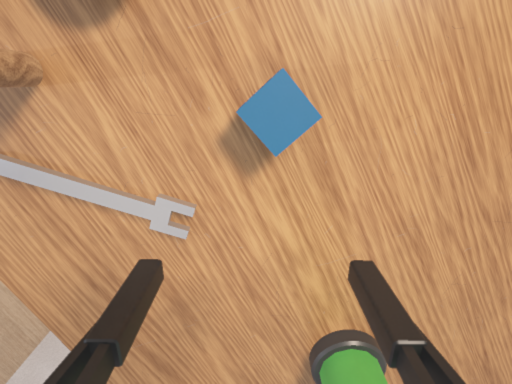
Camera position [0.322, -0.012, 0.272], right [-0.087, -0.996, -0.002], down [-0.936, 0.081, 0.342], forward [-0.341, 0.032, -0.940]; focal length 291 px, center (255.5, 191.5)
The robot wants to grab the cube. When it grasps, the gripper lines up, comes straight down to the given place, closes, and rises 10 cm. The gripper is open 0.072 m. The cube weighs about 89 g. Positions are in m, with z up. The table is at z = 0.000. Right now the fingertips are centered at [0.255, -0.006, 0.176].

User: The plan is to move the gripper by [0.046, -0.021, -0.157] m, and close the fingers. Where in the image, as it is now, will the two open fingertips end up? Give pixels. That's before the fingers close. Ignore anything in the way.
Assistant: [233, 110] and [319, 110]

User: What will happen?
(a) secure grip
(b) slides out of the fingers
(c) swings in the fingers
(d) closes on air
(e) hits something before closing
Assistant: a
